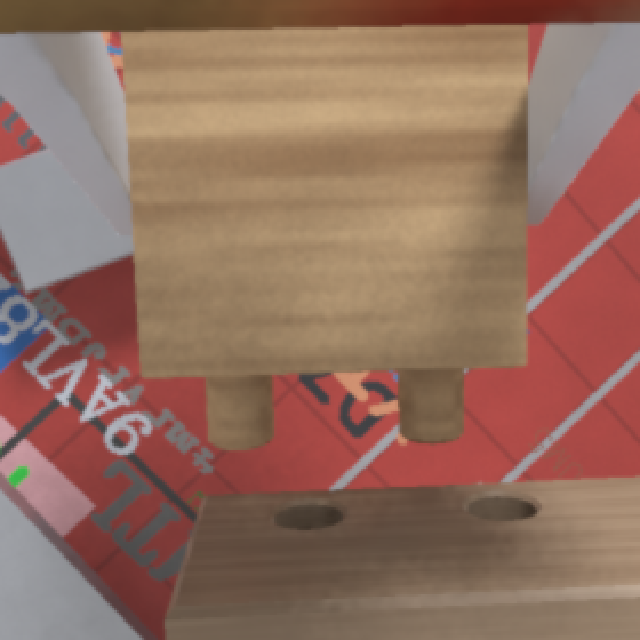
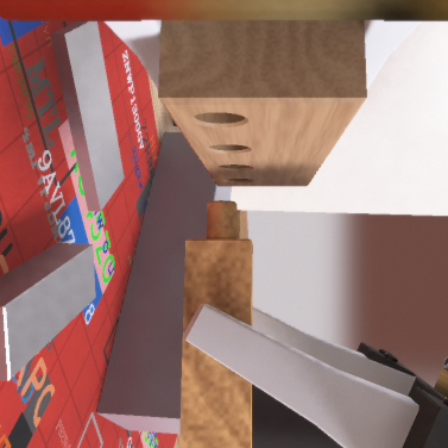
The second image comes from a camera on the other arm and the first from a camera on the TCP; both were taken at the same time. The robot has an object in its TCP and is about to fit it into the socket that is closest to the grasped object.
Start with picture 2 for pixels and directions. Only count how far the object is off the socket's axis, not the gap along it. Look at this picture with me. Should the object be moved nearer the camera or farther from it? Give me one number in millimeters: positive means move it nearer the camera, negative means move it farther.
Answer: +8.6 mm

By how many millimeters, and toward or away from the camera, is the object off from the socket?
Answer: 8.6 mm away from the camera.

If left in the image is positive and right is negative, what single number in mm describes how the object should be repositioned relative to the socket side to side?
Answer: -3.6 mm
